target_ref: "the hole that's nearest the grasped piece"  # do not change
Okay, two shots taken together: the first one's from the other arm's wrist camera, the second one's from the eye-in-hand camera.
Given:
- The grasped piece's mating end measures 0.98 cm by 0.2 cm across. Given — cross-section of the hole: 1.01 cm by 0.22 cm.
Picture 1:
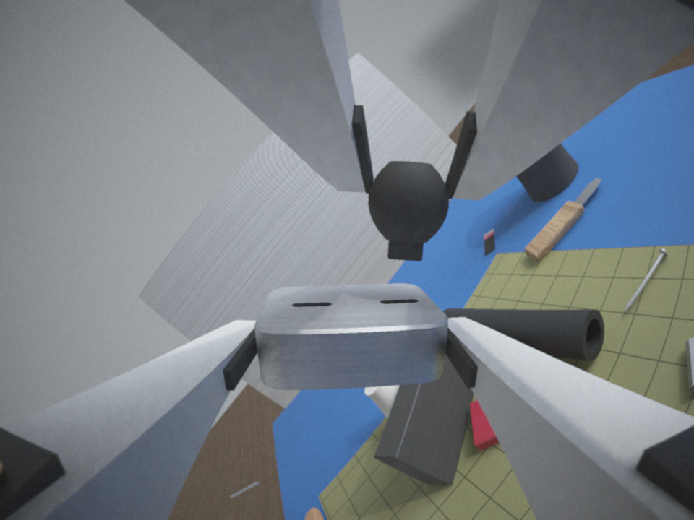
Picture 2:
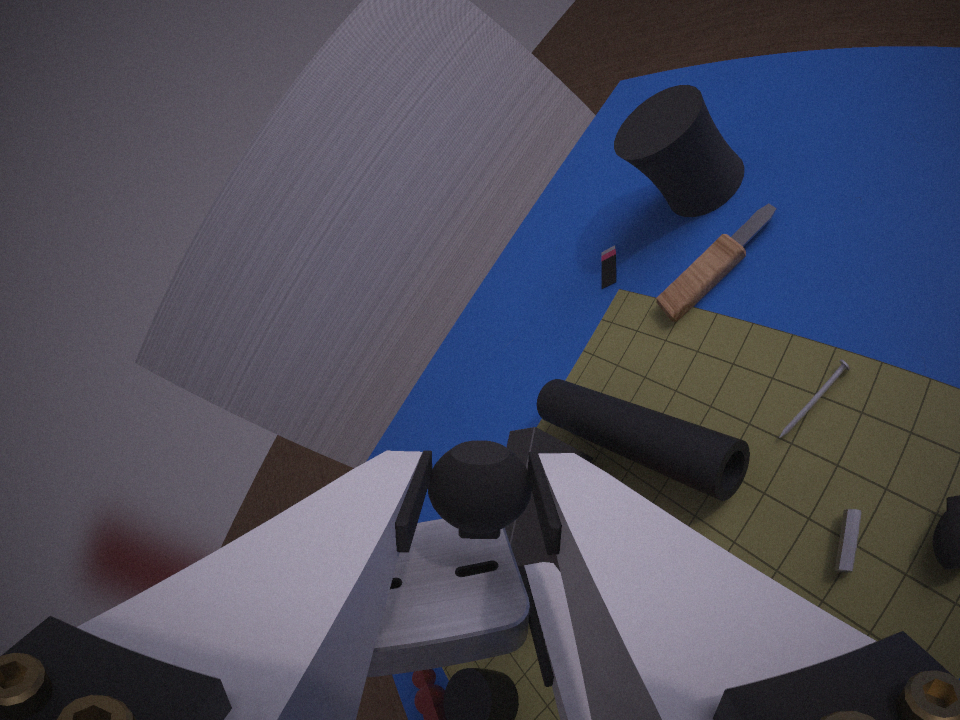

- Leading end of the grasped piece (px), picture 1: (404, 259)
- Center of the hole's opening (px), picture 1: (399, 301)
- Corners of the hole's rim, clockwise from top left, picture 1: (381, 300), (415, 299), (417, 301), (382, 303)
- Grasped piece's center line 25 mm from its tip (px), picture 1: (410, 169)
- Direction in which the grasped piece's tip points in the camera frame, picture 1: [-0.04, 0.98, 0.20]
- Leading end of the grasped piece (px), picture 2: (479, 535)
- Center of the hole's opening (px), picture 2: (476, 568)
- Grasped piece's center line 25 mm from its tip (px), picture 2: (480, 459)
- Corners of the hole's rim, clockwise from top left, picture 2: (456, 569), (494, 561), (496, 568), (458, 576)
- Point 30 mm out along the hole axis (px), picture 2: (469, 490)
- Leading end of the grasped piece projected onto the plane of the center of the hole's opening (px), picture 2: (481, 563)
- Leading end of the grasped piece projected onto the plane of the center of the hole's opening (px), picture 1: (403, 299)
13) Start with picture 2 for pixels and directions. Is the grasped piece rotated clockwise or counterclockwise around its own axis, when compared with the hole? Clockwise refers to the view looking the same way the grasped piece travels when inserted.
Clockwise
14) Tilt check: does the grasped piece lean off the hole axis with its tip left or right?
Left
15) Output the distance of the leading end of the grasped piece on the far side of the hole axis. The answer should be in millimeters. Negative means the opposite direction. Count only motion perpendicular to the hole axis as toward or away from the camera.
2
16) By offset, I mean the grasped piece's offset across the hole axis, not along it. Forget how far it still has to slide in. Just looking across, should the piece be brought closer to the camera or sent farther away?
closer
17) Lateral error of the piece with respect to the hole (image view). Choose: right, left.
Right
